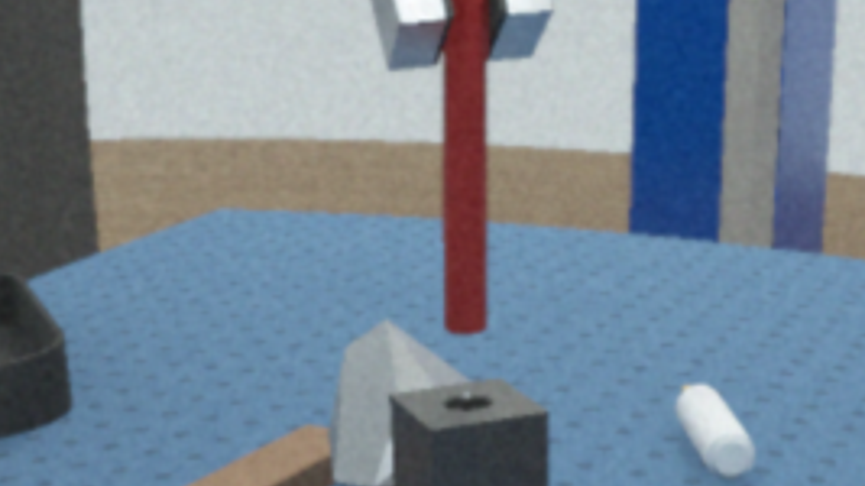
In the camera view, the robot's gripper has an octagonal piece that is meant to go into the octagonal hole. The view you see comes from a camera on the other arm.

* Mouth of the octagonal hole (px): [467, 402]
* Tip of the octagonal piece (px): [466, 329]
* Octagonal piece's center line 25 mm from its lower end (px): [465, 202]
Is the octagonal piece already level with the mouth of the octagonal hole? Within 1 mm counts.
No
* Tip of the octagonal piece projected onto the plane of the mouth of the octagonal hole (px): [467, 398]
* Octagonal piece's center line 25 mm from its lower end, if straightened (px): [464, 202]
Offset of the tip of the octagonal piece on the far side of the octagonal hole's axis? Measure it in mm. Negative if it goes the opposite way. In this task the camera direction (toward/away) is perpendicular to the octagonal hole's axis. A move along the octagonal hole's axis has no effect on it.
+2.3
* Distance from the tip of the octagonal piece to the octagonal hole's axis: 2.3 mm
